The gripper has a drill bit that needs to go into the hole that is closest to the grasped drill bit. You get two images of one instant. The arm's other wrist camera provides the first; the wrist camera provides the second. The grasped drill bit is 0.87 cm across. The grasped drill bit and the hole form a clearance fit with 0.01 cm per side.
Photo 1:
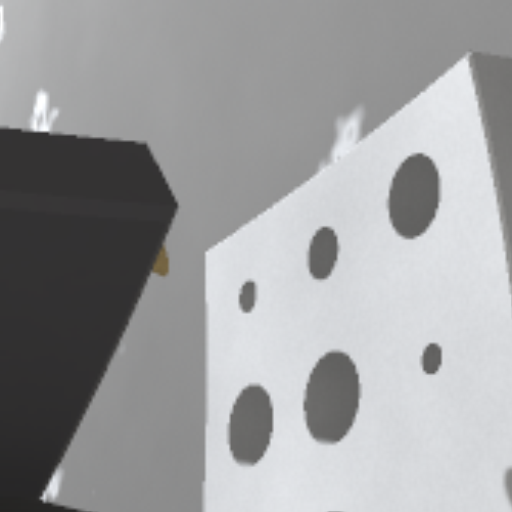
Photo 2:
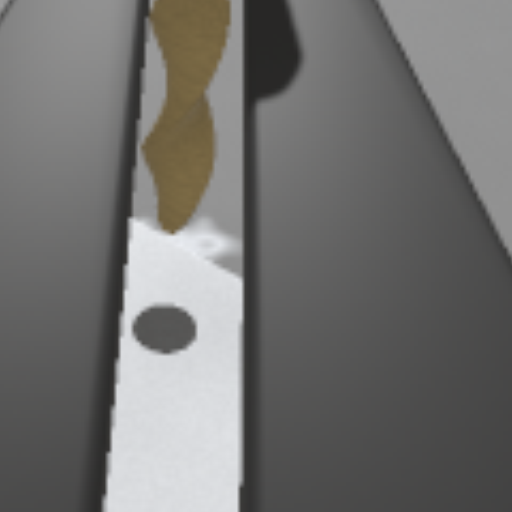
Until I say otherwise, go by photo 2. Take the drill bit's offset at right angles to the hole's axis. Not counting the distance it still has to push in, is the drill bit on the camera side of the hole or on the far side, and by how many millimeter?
On the camera side, 3.5 mm.
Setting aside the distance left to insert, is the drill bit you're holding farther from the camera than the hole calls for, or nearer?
Nearer
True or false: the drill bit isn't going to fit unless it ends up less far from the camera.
False
